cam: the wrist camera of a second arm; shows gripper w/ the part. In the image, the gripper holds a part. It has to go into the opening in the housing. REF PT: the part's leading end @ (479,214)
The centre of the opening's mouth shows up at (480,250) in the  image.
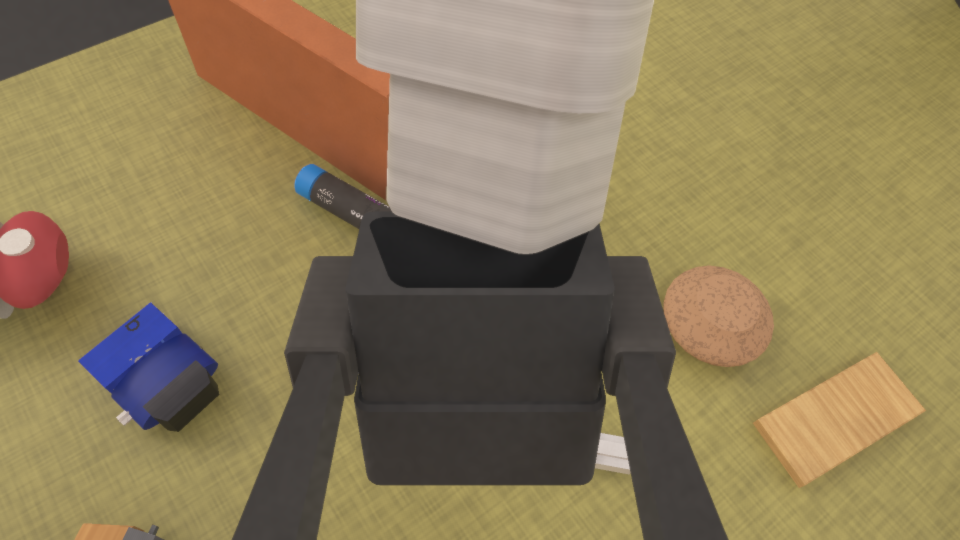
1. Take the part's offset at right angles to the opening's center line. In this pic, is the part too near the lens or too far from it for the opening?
Too far
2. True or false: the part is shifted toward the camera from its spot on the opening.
False
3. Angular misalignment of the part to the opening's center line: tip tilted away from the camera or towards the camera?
towards
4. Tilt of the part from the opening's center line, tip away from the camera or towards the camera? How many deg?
towards, 9 deg
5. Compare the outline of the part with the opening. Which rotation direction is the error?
Clockwise
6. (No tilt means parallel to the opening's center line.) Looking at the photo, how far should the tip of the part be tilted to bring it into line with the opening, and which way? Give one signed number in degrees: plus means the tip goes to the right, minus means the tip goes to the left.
5°
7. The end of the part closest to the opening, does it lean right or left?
It leans left.
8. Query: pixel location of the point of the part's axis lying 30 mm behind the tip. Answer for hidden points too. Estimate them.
(499,19)
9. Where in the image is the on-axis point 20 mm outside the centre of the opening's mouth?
(480,136)
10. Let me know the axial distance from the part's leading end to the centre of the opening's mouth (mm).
4.0 mm
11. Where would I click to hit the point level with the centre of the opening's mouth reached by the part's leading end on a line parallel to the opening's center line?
(479,234)
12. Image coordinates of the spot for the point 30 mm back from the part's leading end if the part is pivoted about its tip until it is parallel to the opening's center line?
(479,27)
